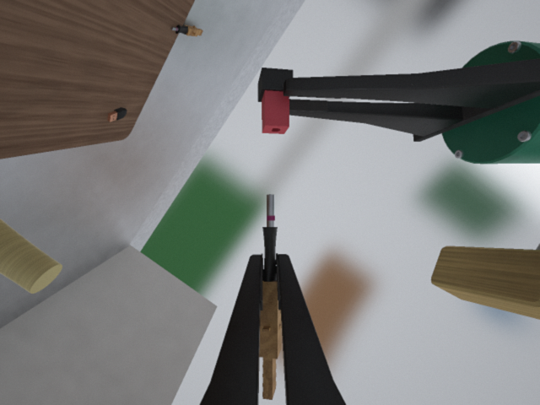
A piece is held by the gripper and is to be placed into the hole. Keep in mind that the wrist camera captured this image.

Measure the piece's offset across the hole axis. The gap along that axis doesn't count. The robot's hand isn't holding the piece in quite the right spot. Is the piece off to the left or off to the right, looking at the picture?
It's off to the left.

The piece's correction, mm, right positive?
2 mm

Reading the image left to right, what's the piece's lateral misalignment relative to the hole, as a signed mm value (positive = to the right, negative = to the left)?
-2 mm
